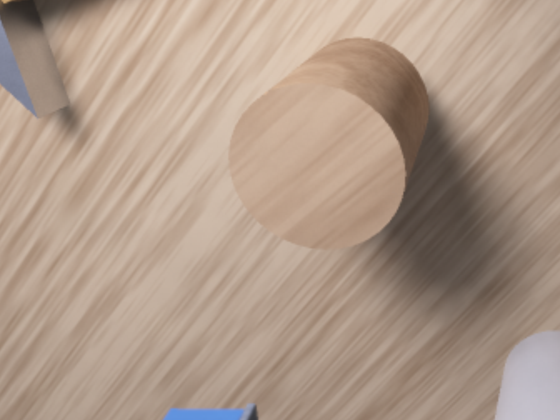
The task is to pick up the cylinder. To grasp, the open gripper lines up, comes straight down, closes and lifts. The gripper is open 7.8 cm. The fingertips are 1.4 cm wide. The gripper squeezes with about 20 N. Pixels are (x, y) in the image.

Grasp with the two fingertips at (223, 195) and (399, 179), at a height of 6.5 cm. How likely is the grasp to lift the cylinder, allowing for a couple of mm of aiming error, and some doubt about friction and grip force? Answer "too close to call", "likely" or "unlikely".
unlikely
